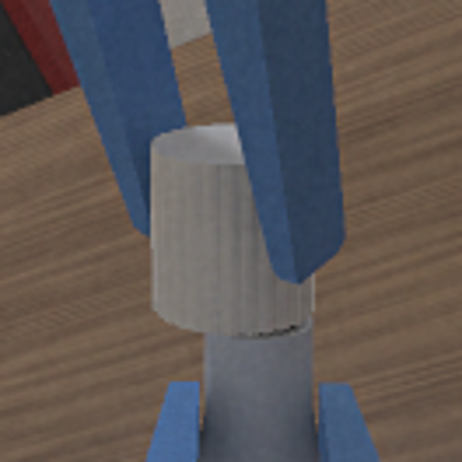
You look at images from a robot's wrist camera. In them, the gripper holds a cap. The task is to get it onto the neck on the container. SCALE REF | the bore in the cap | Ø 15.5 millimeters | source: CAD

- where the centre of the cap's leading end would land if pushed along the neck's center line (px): (233, 313)
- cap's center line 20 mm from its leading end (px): (232, 148)
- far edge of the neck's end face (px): (258, 297)
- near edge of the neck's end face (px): (259, 337)
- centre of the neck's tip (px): (258, 317)
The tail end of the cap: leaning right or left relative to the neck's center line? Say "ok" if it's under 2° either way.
ok
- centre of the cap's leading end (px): (233, 304)
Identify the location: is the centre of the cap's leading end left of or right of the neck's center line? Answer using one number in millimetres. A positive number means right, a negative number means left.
-3.1
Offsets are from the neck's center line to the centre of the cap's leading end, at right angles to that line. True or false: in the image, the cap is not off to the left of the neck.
False
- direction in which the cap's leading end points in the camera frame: [0.01, 0.99, 0.12]
